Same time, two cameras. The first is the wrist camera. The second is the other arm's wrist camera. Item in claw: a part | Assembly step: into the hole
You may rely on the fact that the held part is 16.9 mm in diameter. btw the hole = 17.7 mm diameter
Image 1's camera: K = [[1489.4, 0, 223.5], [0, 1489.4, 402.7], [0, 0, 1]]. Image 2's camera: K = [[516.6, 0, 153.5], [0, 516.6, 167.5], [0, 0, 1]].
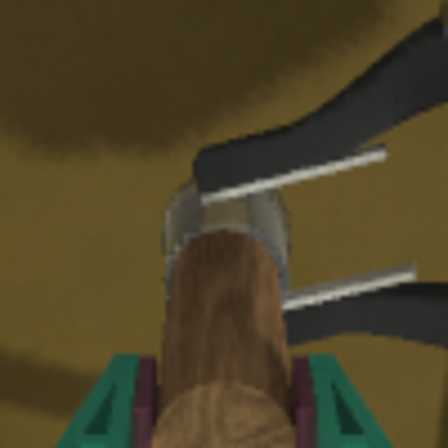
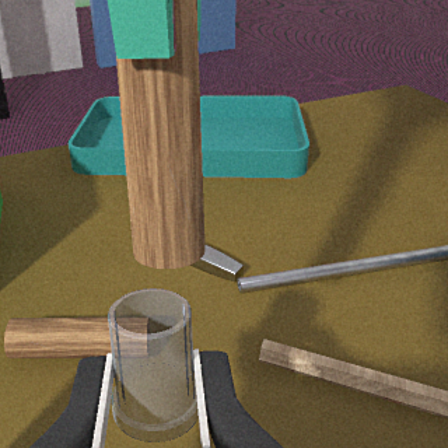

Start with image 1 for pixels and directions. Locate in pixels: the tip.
(224, 282)
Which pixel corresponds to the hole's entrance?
(226, 282)
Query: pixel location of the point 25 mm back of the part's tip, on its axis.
(224, 340)
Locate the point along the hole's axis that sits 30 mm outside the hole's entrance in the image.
(227, 347)
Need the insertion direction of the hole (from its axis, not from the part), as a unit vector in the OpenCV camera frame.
[0.00, -0.40, 0.92]
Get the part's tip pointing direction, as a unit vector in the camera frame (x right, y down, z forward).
[0.00, -0.40, 0.92]
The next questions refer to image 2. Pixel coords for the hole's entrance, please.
(149, 311)
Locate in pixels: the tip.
(169, 250)
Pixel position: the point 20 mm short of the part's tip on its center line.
(164, 170)
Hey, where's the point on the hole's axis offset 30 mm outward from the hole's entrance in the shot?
(140, 199)
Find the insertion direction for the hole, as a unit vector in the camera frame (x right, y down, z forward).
[0.06, 0.94, 0.33]
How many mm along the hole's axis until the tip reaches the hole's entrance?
17.2 mm
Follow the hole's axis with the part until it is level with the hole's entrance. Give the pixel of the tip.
(172, 312)
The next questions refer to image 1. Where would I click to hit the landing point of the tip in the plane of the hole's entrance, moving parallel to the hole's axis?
(224, 248)
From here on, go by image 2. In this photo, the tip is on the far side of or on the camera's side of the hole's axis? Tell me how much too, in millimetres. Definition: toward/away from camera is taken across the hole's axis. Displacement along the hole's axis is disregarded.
1.4 mm to the camera's side
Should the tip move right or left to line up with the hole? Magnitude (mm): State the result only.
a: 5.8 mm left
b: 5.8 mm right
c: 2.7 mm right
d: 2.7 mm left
a
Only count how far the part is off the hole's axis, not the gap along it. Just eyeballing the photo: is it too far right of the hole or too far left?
It's too far right.
